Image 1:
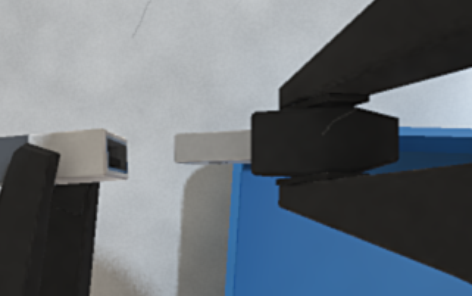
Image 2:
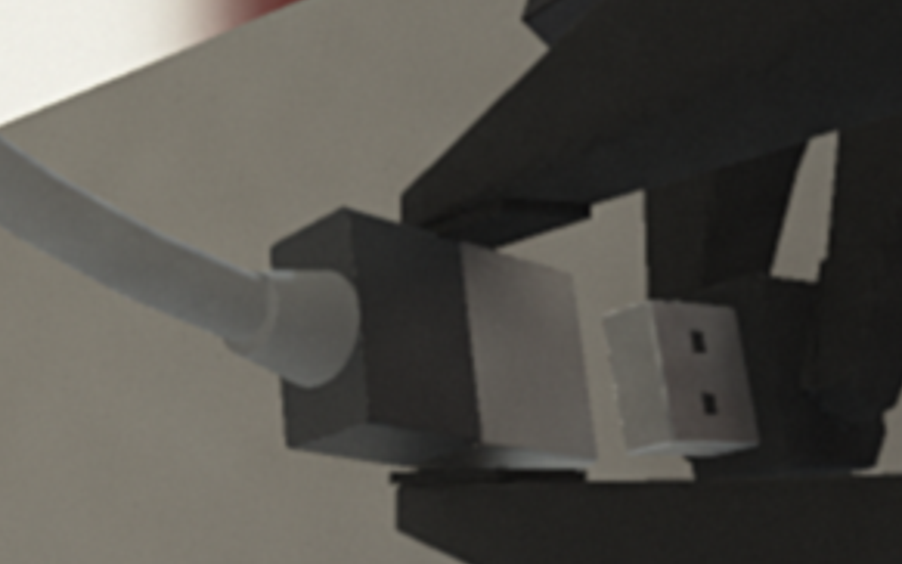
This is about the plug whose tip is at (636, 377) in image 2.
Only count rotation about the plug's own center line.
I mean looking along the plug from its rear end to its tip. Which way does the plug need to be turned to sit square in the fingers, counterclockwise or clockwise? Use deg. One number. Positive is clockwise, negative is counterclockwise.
3
